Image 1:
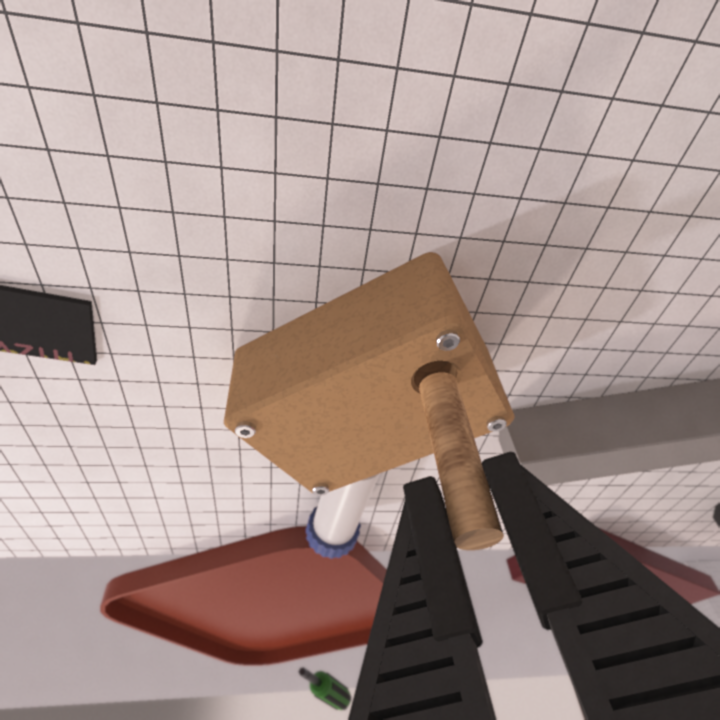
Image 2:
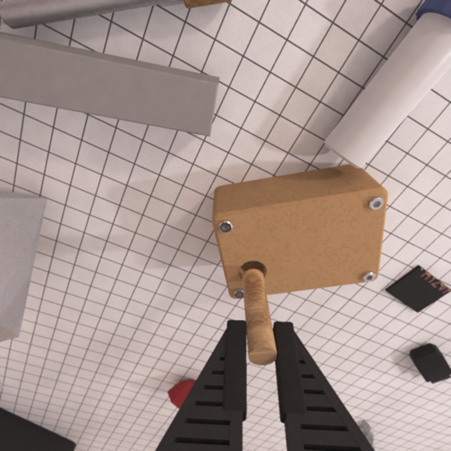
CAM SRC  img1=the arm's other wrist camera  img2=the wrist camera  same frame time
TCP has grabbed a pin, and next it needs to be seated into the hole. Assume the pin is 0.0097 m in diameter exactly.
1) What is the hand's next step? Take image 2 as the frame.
It's lined up and straight, so push it straight in.
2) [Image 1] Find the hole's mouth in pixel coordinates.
(436, 378)
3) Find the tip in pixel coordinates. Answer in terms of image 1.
(438, 385)
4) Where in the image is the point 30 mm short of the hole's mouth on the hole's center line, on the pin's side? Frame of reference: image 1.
(463, 479)
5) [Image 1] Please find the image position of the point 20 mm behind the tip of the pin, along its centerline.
(455, 451)
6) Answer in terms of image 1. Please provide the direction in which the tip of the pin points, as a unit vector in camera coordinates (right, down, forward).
[-0.08, -0.70, 0.71]
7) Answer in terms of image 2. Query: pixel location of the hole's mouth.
(252, 271)
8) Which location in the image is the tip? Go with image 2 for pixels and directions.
(252, 277)
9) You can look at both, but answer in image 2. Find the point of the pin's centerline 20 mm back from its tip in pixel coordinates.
(256, 310)
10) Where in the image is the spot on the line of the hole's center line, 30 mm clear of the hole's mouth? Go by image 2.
(258, 324)
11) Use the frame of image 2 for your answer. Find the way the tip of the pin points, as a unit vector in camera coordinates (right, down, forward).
[0.00, -0.51, 0.86]
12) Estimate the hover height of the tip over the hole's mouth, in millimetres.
2.9
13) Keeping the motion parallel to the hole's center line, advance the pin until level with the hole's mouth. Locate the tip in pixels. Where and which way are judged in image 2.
(252, 272)
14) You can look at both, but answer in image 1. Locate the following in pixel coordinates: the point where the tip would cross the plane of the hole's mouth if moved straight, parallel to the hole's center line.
(435, 377)
